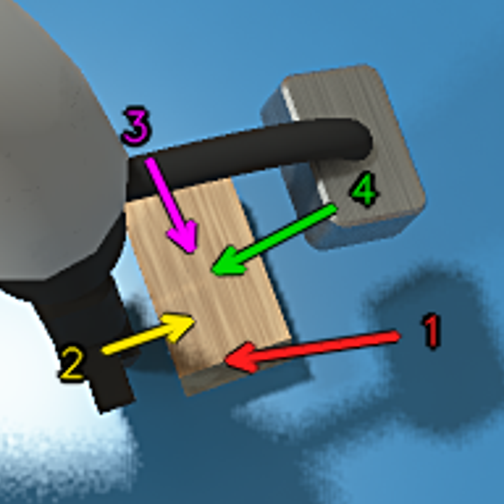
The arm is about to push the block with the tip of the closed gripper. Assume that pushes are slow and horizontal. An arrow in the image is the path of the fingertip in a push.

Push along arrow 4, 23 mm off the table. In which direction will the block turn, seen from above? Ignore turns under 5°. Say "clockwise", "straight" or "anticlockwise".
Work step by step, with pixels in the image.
The push goes from (332, 208) to (217, 269).
In the image, it goes mostly left.
The center of mass is at (205, 281). Projected to the push's height, it's at (204, 276).
The push's line passes through the center of mass.
Pushing left, through the center of mass, slides it with almost no turn.
Answer: straight
